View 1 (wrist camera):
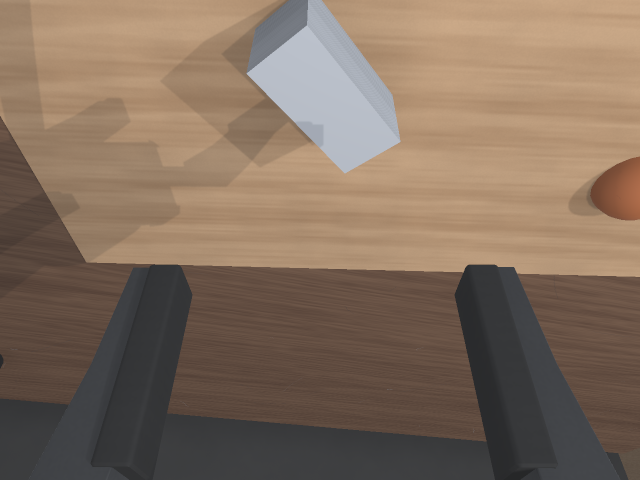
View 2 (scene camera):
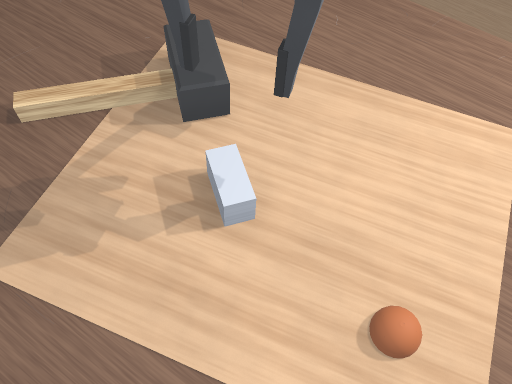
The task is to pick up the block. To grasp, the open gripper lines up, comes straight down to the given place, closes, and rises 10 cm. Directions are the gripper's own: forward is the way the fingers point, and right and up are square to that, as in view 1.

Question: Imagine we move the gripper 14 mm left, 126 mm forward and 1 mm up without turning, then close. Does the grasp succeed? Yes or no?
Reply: No
